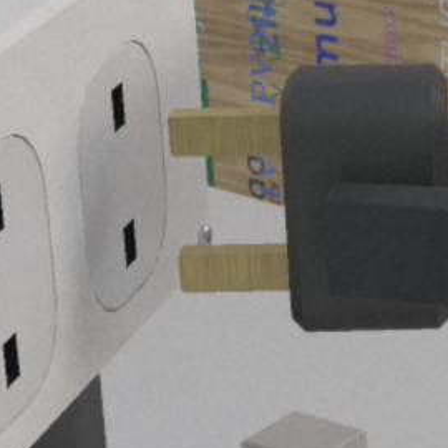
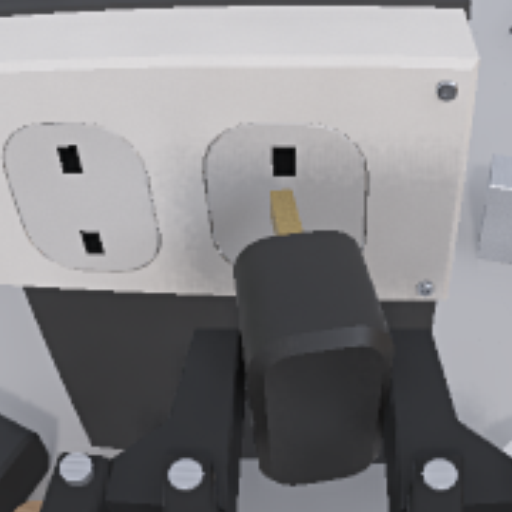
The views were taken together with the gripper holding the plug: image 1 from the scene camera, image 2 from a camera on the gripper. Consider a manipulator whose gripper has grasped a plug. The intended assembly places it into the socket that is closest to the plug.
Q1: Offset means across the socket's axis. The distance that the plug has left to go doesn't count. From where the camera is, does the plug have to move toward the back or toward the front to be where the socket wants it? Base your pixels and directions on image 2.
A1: front
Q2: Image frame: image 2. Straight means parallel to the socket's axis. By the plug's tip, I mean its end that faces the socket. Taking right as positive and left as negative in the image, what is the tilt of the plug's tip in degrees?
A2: -13°
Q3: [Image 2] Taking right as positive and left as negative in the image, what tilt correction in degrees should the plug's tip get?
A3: 13°
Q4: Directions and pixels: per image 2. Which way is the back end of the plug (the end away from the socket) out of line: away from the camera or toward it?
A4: Toward it
